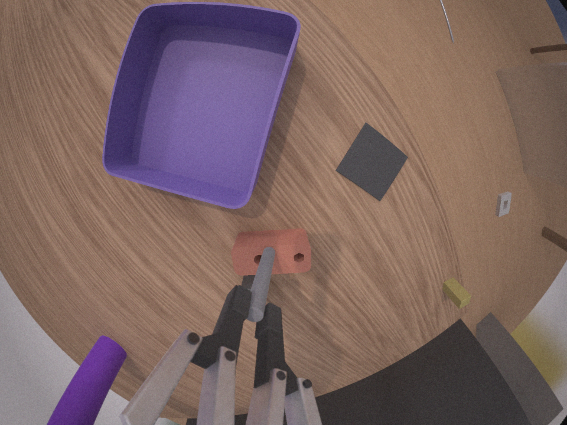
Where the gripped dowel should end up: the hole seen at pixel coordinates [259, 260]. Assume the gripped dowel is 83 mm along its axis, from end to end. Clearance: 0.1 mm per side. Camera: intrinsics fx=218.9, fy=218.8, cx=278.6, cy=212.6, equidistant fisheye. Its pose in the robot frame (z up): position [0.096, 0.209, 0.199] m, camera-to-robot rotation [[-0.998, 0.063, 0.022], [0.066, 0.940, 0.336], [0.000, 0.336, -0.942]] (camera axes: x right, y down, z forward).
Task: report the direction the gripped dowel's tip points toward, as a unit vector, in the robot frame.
[-0.05, 0.12, -0.99]

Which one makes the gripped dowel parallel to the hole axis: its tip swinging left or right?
left

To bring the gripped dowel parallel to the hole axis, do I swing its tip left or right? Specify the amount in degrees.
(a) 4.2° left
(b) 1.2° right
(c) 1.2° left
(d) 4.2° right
a

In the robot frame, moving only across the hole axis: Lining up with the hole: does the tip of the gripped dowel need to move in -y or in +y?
+y

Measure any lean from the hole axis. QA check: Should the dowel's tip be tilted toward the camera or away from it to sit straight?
The tip should be tilted 6.1° toward the camera.

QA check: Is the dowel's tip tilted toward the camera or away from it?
The tip is tilted 6.1° away from the camera.

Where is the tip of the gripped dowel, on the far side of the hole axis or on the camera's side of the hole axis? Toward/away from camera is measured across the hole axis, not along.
camera's side

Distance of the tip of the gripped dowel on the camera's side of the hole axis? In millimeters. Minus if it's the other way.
11

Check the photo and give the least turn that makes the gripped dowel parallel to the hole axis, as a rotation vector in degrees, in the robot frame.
[-7, -3, 0]

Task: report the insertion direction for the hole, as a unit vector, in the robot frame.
[0.00, 0.00, -1.00]

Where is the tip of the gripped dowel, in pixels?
(269, 252)

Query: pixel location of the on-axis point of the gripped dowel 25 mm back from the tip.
(265, 265)

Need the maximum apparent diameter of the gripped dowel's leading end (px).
12

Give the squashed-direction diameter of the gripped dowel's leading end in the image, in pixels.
11

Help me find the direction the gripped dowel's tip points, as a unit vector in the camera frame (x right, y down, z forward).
[0.06, -0.23, 0.97]

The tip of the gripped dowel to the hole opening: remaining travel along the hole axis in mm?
3 mm

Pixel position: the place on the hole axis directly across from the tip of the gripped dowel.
(259, 262)

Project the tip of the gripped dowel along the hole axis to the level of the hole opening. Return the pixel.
(269, 250)

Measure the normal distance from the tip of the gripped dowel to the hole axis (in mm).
13

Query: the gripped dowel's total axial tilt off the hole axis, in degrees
7.4
